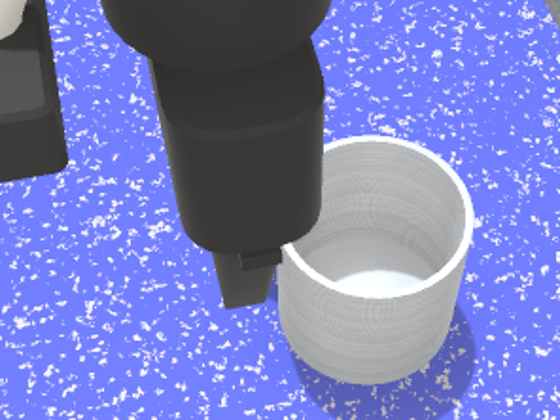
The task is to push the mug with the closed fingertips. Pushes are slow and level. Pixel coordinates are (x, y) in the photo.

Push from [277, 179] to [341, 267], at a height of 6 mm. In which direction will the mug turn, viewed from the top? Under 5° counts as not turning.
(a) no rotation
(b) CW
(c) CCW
a
